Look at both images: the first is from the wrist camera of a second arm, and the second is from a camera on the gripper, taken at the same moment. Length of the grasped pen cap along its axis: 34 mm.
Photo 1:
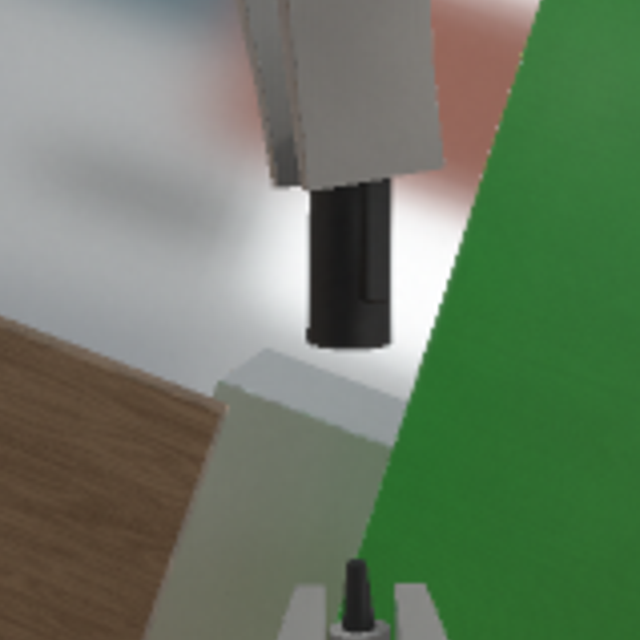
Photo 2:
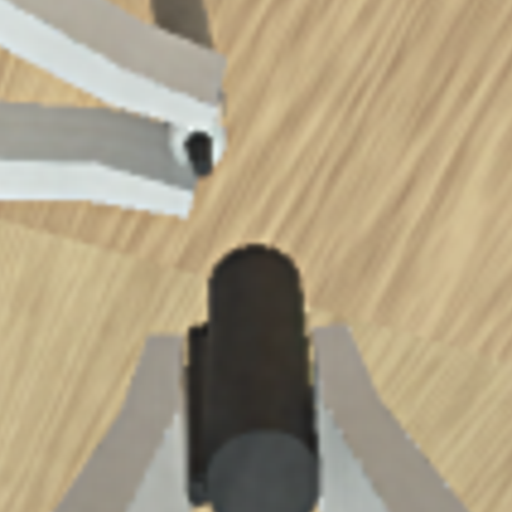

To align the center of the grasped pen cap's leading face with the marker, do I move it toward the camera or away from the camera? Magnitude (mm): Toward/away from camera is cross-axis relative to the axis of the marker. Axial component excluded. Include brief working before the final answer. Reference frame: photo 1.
Photo 1: leading end at (349, 343), marker at (356, 561)
Photo 2: leading end at (254, 287), marker at (202, 170)
Let g be the gap along the axis, d the offset away from photo 1's camera, and s the offset to the right in photo 1
s ≈ 0.3 mm
In photo 1 it looks 29.5 mm out along the axis: 0.97 g + 0.24 d = 29.5
In photo 2 it looks 4.5 mm across the axis (right is positive): 0.93 d - 0.37 s = 4.5
Solving: g = 29.2 mm, d = 5.0 mm
Final answer: toward, 5.0 mm
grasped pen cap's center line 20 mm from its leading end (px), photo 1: (350, 208)
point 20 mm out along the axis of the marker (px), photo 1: (349, 412)
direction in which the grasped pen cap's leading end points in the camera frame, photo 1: [-0.01, 0.99, -0.13]
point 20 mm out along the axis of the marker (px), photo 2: (213, 241)
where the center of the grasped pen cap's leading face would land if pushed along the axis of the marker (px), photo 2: (233, 177)
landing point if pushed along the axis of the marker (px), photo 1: (358, 552)
